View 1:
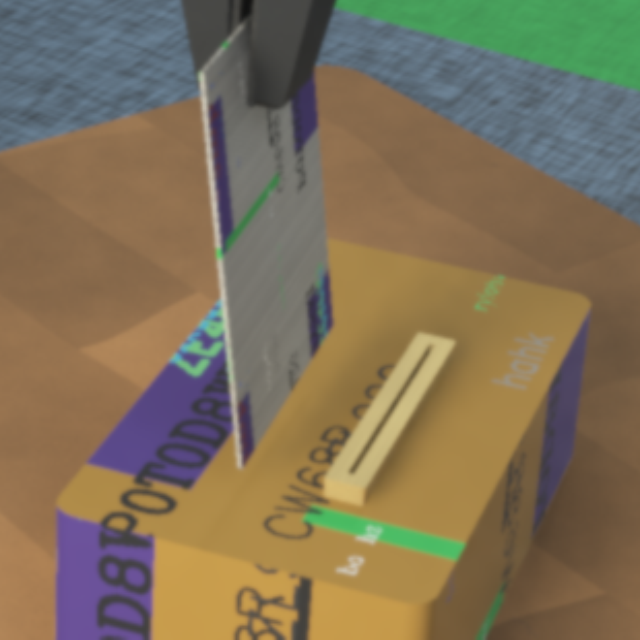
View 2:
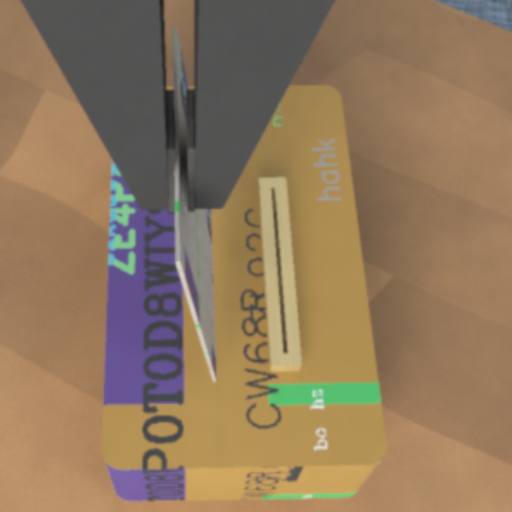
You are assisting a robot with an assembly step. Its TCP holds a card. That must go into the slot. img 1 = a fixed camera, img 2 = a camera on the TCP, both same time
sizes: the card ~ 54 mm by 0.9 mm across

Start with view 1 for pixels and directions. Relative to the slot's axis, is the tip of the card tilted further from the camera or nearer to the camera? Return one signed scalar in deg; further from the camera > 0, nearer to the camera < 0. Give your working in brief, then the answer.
If it were straight, the card would be seen about 58° from end-on
It's seen about 57° from end-on
Its back end leans 58 - 57 = 1° nearer to the camera, so its tip points further from the camera
Final answer: +1
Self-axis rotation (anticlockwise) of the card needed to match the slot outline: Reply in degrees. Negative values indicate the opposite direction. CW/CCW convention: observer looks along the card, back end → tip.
0
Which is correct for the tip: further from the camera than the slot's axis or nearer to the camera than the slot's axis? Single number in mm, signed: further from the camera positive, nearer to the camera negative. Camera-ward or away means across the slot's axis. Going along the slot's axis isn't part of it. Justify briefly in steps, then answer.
View 1: tip at (287, 394), slot at (393, 406)
View 2: tip at (212, 289), slot at (279, 265)
Let g be the gap along the axis, d the offset away from view 1's camera, and s the offset to the right in view 1
s ≈ -21.6 mm
In view 1 it looks 0.4 mm out along the axis: 0.85 g + 0.53 d + 0.01 s = 0.4
In view 2 it looks -17.5 mm across the axis (right is positive): -0.51 d + 0.86 s = -17.5
Solving: g = 2.0 mm, d = -2.1 mm
Final answer: -2.1
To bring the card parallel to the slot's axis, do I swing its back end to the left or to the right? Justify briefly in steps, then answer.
Tip at (287, 394)
50 mm back along its center line: (269, 178)
If it were straight, that would be at (301, 175)
The difference has a component of 31.9 px to the left
At about 5.15 px/mm, that's 31.9 / 5.15 = 6.2 mm
Its back end leans asin(6.2 / 50) = 7° that way, so its tip points to the right
Final answer: Right
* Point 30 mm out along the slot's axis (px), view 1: (404, 277)
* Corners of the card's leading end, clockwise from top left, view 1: (327, 329), (331, 329), (245, 466), (240, 465)
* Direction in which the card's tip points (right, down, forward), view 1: [0.07, 0.88, 0.46]
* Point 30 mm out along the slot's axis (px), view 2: (289, 215)
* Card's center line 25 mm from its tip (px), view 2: (204, 255)
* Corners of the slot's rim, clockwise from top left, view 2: (271, 190), (275, 190), (287, 349), (283, 349)
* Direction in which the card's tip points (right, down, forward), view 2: [0.09, 0.44, 0.89]
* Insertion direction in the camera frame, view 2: [-0.01, 0.50, 0.86]
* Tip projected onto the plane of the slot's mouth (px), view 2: (211, 292)
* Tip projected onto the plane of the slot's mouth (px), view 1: (287, 403)
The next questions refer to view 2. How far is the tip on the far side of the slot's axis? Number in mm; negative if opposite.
-11.4
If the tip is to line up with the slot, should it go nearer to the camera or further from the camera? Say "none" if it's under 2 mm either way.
Further
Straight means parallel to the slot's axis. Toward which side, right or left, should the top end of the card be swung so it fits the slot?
right
